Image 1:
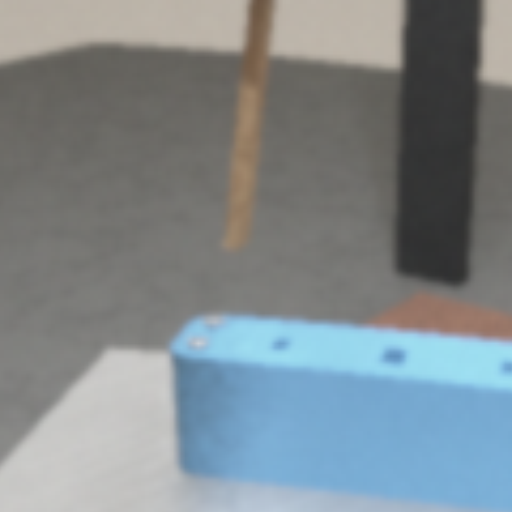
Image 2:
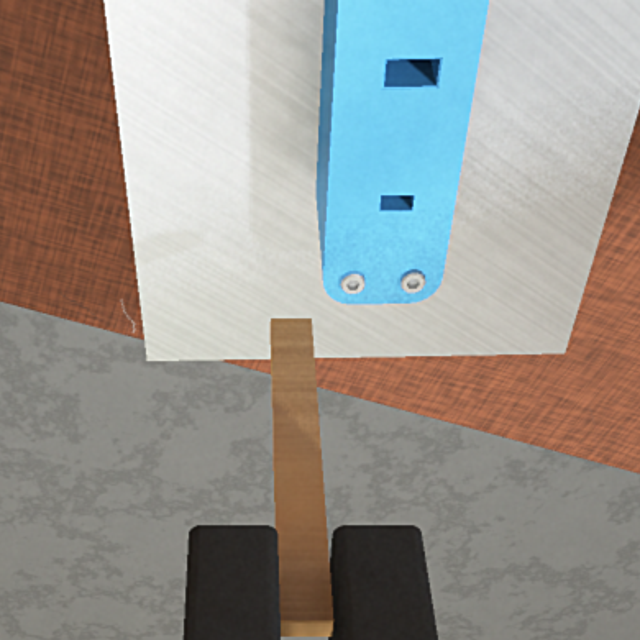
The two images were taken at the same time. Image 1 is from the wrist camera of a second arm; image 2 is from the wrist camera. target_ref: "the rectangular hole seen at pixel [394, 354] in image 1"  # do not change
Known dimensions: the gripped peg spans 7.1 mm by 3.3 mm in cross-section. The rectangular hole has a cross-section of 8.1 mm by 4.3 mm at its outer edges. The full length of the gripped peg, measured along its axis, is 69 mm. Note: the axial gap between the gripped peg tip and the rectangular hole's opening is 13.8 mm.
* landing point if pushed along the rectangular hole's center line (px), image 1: x=238, y=306
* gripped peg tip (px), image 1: x=236, y=245
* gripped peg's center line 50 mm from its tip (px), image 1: x=261, y=10
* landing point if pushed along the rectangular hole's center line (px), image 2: x=288, y=274
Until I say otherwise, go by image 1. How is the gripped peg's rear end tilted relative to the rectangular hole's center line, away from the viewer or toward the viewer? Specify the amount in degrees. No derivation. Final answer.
toward, 1°
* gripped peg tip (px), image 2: x=290, y=325
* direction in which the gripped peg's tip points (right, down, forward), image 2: [0.00, -0.74, 0.67]
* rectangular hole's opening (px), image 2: x=411, y=74
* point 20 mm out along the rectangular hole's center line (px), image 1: x=397, y=257
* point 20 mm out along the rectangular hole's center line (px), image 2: x=426, y=148
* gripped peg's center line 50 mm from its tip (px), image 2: x=300, y=528
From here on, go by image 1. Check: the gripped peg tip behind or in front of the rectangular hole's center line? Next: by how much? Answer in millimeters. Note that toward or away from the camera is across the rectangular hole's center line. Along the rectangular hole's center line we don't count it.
behind, 26.0 mm
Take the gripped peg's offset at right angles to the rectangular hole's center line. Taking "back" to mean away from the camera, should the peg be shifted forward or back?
forward
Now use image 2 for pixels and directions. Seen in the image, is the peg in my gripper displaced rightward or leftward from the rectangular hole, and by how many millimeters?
Leftward, 23.9 mm
